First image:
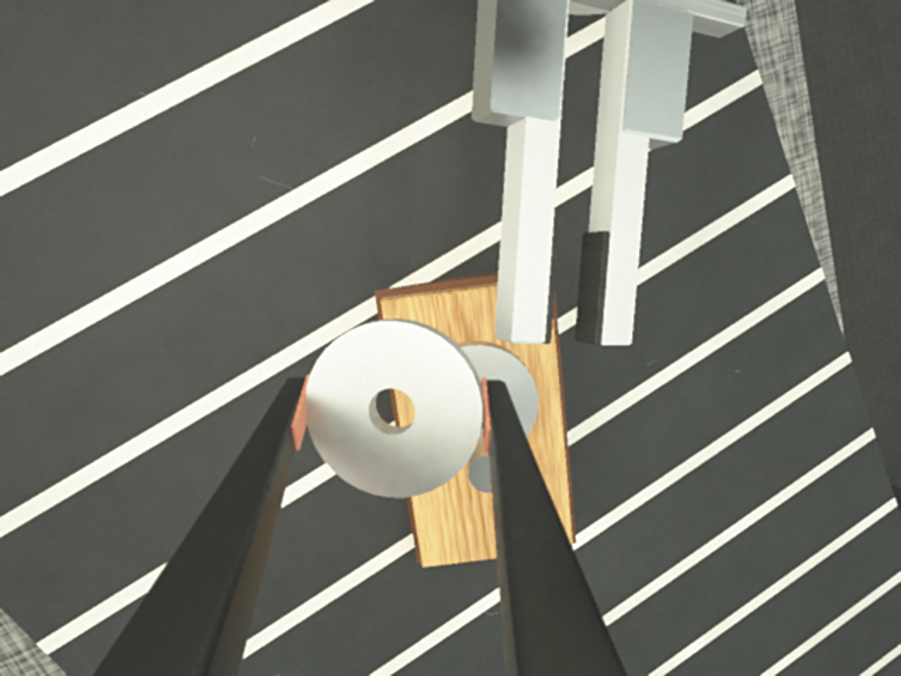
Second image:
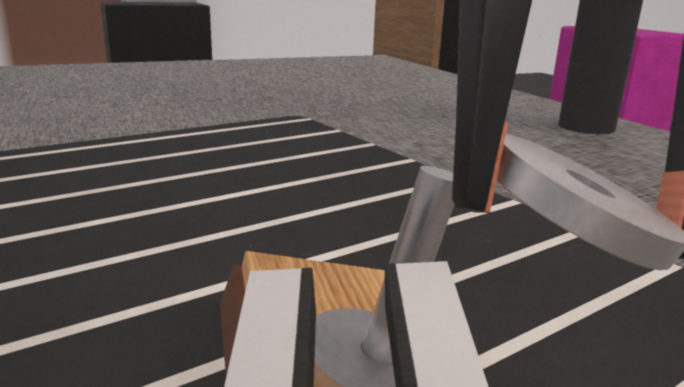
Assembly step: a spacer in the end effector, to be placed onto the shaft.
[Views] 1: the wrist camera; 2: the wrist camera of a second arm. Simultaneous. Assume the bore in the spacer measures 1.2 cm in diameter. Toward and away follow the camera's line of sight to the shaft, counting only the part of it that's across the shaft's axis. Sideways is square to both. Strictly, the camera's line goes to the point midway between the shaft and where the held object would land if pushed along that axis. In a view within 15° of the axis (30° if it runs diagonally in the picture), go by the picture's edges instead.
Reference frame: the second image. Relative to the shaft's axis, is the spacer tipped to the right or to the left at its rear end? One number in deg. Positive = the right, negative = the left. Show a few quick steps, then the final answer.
Leading end at (573,209)
10 mm back along its center line: (598,172)
If it were straight, that would be at (590,168)
The difference has a component of 8.6 px to the right
At about 4.83 px/mm, that's 8.6 / 4.83 = 1.8 mm
Its rear end leans asin(1.8 / 10) = 10° that way, so its leading end points to the left
Final answer: 10

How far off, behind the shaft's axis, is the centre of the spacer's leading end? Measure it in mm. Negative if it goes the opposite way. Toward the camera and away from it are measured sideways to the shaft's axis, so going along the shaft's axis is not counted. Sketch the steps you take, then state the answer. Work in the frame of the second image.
The second image: leading end at (573,209), shaft at (441,173)
The first image: leading end at (398,404), shaft at (488,474)
Let g be the gap along the axis, d the offset away from the second image's camera, and s the offset to the right in the second image
s ≈ 31.7 mm
In the second image it looks 1.5 mm out along the axis: 0.98 g + 0.21 d - 0.02 s = 1.5
In the first image it looks -21.3 mm out along the axis: 0.46 g + 0.71 d - 0.54 s = -21.3
Solving: g = 4.0 mm, d = -8.5 mm
Final answer: -8.5

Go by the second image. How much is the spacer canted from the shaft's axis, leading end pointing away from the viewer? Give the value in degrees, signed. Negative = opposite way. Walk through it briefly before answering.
Leading end at (573,209)
10 mm back along its center line: (598,172)
If it were straight, that would be at (590,168)
The difference has a component of 0.1 px toward the viewer
At about 0.8 px/mm, that's 0.1 / 0.8 = 0.1 mm
Its rear end leans asin(0.1 / 10) = 1° that way, so its leading end points away from the viewer
Final answer: 1

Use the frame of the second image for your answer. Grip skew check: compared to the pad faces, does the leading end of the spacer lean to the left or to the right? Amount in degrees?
9° left
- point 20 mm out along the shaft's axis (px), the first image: (495,512)
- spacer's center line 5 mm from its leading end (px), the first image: (393,409)
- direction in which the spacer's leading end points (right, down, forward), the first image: [0.13, -0.15, 0.98]
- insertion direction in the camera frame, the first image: [-0.02, -0.24, 0.97]
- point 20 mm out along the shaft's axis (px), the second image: (467,98)
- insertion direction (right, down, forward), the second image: [-0.27, 0.92, 0.29]
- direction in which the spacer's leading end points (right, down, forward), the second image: [-0.42, 0.84, 0.34]
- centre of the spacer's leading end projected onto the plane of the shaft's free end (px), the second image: (566,225)
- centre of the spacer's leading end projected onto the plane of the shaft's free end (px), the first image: (399,399)

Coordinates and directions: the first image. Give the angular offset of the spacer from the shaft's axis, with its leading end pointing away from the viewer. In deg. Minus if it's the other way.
5

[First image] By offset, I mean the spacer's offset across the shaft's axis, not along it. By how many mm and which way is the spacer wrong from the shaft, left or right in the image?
23.9 mm left

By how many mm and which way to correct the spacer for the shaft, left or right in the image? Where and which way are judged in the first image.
23.9 mm right
